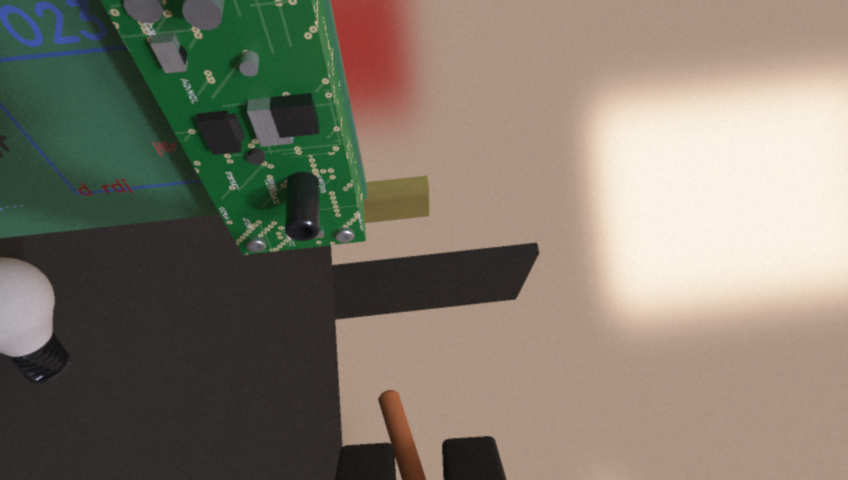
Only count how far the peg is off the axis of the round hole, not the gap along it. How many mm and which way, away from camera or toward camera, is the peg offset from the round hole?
6 mm toward the camera.
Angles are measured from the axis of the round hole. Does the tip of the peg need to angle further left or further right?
Further right
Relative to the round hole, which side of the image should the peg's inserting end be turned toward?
Right
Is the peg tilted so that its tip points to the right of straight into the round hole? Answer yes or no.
no
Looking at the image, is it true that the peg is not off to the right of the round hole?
No
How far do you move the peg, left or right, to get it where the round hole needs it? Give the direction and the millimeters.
17 mm left
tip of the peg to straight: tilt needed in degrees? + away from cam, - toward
-4°
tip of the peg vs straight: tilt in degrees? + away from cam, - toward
+4°
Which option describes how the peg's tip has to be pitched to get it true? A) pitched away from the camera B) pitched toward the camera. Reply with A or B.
B
